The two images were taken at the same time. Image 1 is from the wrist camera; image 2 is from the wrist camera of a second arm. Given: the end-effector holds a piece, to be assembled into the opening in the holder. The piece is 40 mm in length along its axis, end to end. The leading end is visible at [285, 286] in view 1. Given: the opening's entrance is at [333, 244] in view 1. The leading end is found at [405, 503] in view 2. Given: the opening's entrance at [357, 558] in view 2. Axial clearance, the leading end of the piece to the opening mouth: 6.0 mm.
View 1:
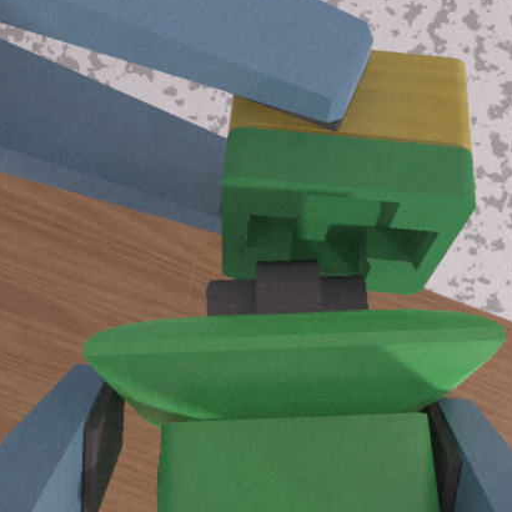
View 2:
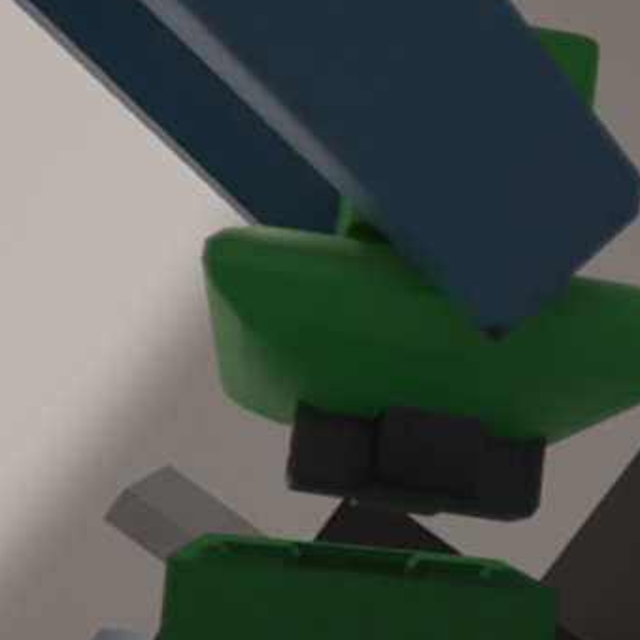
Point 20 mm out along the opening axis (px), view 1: [328, 377]
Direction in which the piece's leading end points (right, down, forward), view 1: [-0.04, -0.90, 0.43]
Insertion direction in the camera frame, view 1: [0.08, -0.88, 0.48]
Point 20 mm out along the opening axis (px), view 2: [376, 357]
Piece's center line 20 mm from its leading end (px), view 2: [432, 297]
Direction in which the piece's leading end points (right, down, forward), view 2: [-0.14, 0.97, -0.18]
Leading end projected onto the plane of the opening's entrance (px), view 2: [400, 568]
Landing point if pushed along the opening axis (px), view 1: [287, 250]
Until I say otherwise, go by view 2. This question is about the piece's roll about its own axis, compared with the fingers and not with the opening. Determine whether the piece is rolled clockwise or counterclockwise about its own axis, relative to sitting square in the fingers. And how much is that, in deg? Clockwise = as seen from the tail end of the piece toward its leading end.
Counterclockwise, 3°
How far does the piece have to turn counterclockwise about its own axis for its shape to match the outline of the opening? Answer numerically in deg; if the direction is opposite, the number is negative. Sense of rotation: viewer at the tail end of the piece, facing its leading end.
-3
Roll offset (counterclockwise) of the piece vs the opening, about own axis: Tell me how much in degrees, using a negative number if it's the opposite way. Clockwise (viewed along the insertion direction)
3
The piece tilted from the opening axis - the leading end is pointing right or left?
Left
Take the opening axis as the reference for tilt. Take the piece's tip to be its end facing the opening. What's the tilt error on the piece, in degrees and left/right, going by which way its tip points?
2° left
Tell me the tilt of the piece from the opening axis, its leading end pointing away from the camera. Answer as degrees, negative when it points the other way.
-7
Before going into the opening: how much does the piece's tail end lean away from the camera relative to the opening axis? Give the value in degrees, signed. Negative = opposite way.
7
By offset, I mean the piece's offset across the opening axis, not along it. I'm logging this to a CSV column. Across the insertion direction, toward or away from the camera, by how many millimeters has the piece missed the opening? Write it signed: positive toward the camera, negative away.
6.4
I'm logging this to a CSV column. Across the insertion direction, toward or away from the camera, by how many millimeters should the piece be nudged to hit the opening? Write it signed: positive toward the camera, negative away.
-6.4
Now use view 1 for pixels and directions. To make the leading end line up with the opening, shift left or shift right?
Right
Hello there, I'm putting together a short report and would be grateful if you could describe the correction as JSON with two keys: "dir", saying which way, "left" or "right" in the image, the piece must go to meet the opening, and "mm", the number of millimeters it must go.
{"dir": "right", "mm": 6.9}
